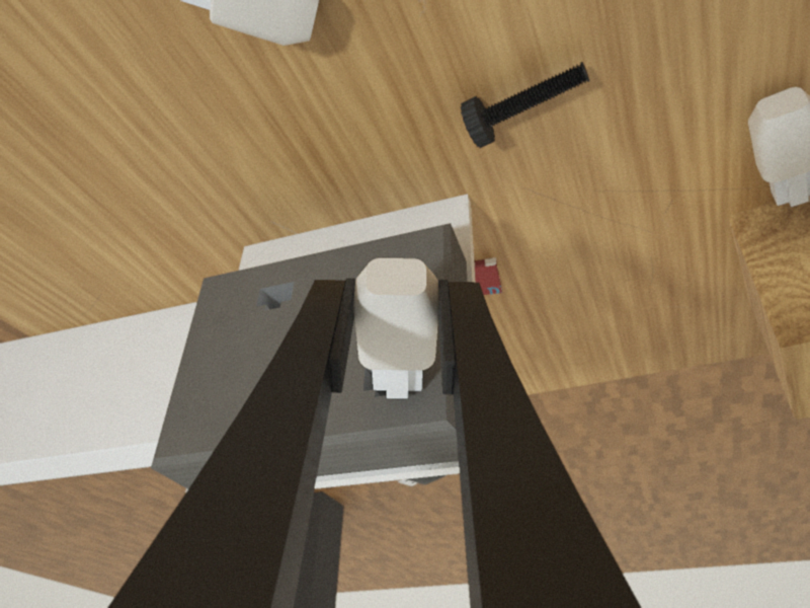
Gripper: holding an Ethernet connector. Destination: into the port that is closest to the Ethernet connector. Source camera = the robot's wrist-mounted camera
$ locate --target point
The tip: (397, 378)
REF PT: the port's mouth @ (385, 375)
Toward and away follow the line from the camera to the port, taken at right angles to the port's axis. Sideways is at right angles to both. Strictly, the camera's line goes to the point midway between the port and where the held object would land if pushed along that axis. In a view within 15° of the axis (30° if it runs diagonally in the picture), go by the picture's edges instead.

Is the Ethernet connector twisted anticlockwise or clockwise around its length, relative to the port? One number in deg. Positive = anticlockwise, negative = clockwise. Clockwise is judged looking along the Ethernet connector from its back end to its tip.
1
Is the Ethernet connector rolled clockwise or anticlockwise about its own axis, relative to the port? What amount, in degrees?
1° anticlockwise
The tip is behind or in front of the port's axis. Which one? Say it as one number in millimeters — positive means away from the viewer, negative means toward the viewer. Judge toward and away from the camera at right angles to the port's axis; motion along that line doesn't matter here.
-5
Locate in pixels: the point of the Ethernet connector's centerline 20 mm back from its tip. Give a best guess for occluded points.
(397, 333)
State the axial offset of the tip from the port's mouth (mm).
3
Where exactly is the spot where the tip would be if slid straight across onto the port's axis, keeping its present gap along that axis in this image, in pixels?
(381, 370)
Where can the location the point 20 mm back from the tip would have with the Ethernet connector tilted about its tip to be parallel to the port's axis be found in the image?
(367, 336)
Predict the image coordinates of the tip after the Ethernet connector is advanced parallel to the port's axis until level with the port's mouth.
(402, 384)
